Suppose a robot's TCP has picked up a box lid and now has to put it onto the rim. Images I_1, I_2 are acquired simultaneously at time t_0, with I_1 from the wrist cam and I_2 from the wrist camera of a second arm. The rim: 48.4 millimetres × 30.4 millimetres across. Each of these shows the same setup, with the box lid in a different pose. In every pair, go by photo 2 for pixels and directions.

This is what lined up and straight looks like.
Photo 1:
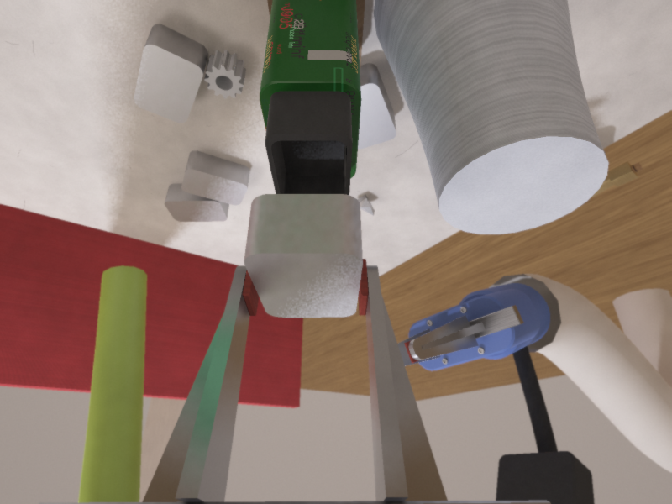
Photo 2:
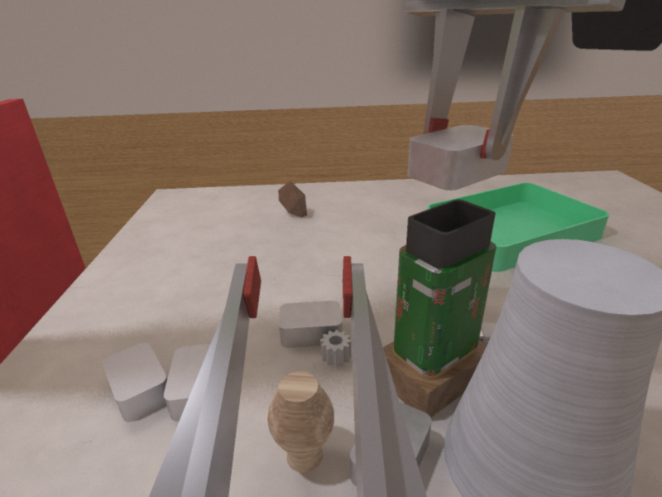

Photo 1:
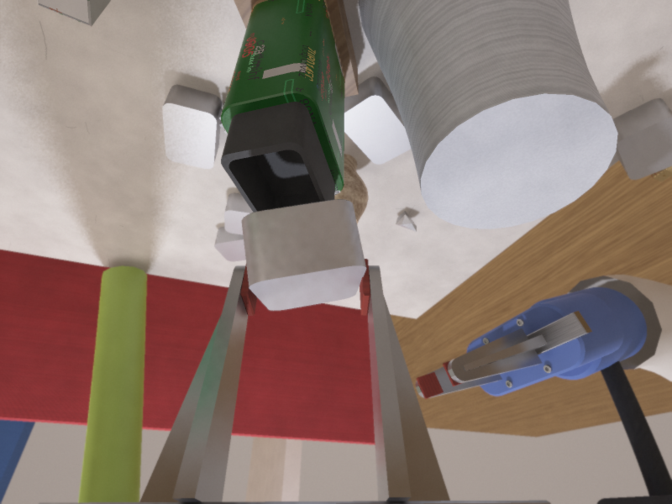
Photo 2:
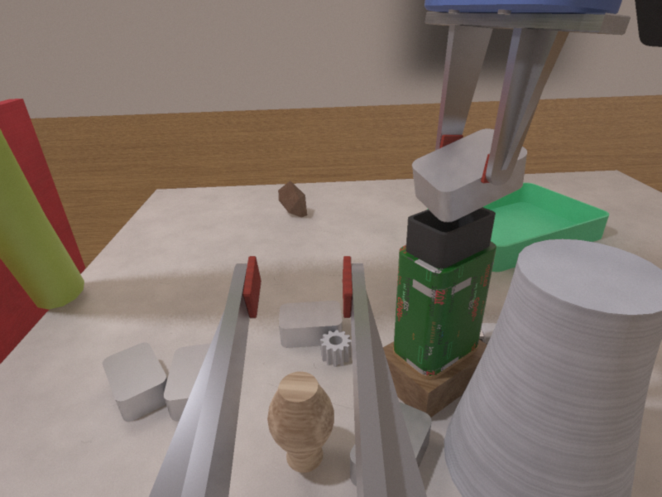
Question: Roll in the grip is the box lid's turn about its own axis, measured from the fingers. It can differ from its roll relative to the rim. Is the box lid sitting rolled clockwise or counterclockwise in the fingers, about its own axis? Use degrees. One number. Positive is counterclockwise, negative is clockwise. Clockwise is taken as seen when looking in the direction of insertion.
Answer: -1.4
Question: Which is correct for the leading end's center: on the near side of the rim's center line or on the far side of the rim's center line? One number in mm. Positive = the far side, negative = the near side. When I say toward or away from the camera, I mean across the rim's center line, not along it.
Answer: -5.9
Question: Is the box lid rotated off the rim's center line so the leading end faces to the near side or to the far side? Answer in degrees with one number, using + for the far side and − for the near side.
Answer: 19.4
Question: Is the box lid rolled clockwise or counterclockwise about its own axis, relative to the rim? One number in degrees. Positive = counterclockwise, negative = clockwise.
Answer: -14.5
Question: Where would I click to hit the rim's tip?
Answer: (451, 215)
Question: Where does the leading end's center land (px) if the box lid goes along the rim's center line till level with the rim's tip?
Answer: (463, 220)
